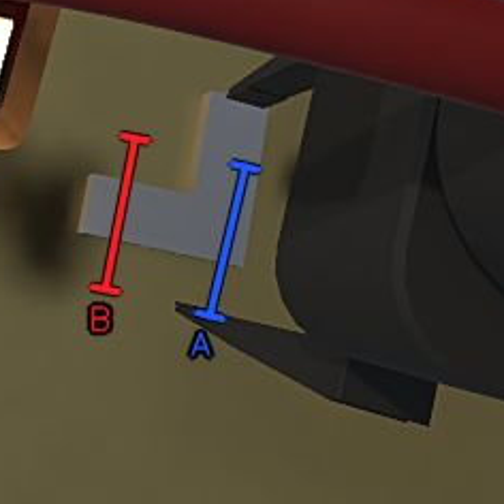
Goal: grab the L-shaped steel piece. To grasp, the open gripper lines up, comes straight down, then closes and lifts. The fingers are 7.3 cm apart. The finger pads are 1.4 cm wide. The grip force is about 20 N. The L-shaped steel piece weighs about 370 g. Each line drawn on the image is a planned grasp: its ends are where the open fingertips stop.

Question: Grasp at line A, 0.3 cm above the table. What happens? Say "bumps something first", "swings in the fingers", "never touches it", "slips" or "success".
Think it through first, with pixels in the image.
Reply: Open fingertips: [209, 315] and [245, 166]
Way in: a finger hits the L-shaped steel piece at [239, 160].
Answer: bumps something first
